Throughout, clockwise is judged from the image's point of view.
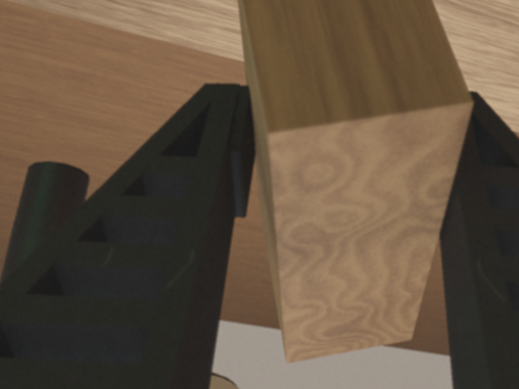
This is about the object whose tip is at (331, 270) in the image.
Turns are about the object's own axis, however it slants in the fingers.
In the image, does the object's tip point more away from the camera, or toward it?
away
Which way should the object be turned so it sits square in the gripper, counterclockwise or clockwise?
clockwise
